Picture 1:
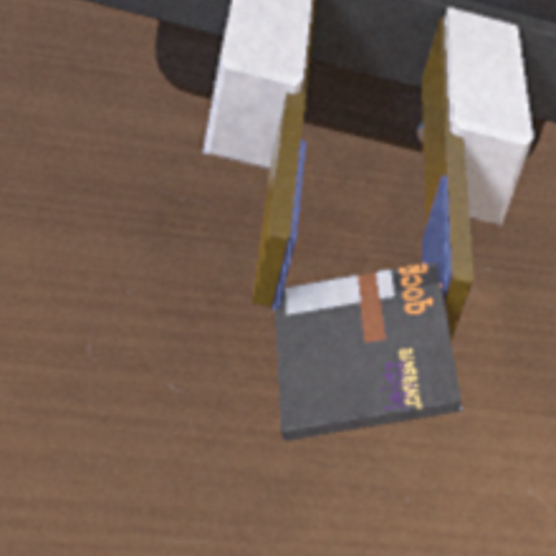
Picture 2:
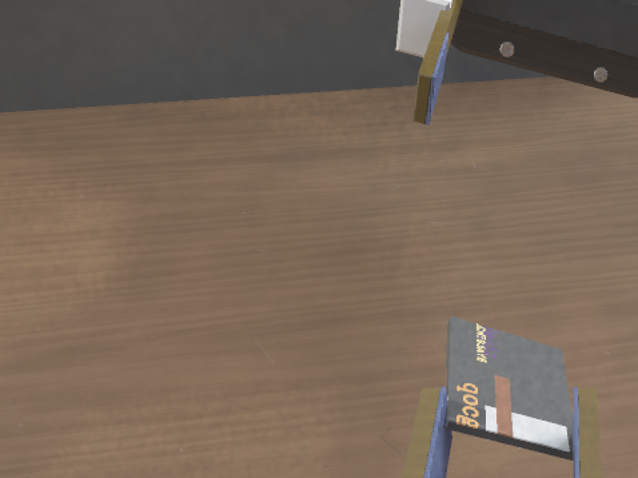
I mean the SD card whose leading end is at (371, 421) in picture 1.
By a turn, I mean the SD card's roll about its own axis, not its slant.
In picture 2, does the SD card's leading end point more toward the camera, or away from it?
Away
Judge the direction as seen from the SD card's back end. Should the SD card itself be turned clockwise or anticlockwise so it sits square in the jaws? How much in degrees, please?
23 degrees anticlockwise
